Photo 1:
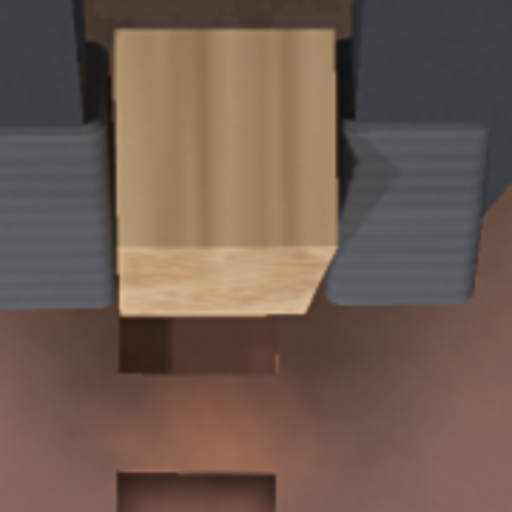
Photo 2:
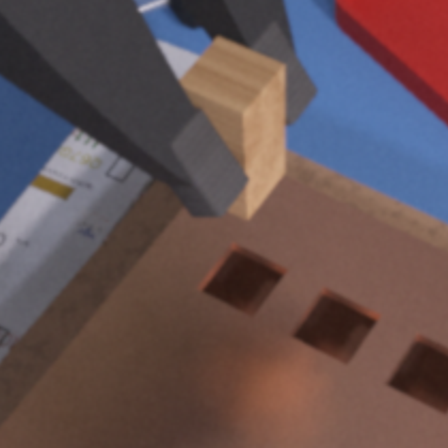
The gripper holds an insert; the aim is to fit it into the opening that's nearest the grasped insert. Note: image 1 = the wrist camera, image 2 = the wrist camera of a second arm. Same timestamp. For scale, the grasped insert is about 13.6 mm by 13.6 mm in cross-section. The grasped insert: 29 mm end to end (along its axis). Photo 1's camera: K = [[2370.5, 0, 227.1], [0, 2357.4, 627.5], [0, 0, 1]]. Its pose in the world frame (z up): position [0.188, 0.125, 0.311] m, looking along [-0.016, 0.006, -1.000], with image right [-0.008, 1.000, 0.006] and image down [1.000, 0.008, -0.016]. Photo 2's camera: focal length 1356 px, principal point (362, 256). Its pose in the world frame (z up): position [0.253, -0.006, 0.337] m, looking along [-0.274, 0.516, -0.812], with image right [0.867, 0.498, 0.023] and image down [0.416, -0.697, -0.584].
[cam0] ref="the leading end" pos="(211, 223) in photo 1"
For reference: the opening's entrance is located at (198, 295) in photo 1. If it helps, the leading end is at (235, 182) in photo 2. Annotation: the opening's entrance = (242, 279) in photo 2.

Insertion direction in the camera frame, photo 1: [-0.01, 0.02, 1.00]
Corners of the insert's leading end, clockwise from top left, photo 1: (118, 133), (301, 132), (303, 314), (120, 315)
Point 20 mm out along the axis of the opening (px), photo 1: (196, 255)
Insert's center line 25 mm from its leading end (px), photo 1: (223, 151)
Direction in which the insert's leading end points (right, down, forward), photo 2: [-0.04, 0.61, 0.79]
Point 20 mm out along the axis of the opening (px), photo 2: (237, 220)
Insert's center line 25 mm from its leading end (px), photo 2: (231, 89)

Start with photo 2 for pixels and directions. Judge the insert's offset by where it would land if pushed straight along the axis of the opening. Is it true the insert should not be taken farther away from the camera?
Yes

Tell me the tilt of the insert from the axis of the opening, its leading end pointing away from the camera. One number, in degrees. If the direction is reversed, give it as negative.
-1.5

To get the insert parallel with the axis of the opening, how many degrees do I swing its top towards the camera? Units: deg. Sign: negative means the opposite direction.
1.5
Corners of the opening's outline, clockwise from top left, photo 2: (233, 242), (288, 269), (253, 317), (196, 288)

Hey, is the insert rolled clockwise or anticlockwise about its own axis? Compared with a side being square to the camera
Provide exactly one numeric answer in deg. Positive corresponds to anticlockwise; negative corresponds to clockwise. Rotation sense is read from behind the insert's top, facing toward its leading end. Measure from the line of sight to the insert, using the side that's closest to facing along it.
-34.1

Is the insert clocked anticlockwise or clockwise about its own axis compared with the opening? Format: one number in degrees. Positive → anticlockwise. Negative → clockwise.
1.2
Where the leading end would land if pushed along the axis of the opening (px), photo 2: (243, 274)
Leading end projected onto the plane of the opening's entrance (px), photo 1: (211, 289)

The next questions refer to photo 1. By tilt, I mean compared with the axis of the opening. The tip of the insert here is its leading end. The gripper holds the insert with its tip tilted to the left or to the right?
The tip is tilted to the left.

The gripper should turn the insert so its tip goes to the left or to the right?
So the tip goes to the right.
